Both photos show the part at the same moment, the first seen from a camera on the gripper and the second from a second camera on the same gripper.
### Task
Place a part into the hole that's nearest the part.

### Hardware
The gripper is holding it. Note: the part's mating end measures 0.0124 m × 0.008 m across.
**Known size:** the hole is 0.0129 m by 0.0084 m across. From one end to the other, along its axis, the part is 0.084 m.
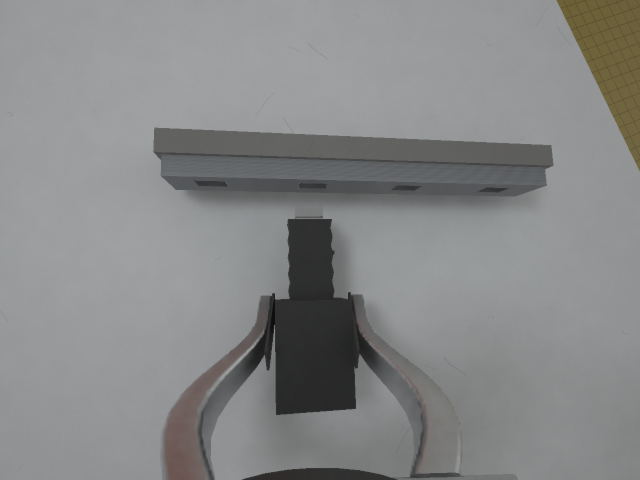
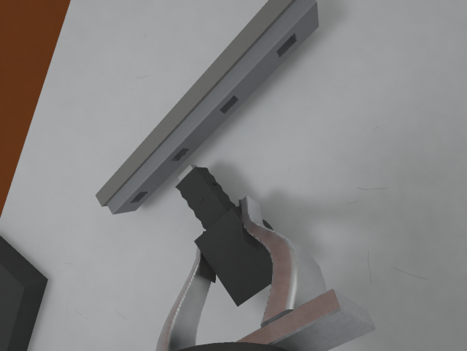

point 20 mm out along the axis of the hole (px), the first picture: (313, 227)

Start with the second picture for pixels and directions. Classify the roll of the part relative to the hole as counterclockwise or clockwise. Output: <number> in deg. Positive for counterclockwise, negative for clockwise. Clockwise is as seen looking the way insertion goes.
1
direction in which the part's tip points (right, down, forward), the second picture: [-0.60, -0.76, 0.26]
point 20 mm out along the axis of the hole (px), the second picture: (196, 177)
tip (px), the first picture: (308, 210)
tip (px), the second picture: (187, 170)
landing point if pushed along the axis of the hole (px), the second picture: (177, 157)
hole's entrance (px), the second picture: (180, 155)
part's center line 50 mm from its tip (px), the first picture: (311, 319)
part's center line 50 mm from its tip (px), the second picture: (231, 232)
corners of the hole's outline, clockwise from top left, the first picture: (300, 183), (327, 184), (325, 188), (298, 188)
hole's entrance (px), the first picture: (312, 186)
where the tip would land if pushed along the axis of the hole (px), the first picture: (308, 185)

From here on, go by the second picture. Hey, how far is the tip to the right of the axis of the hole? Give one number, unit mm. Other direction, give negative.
-2.5

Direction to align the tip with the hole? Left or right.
right
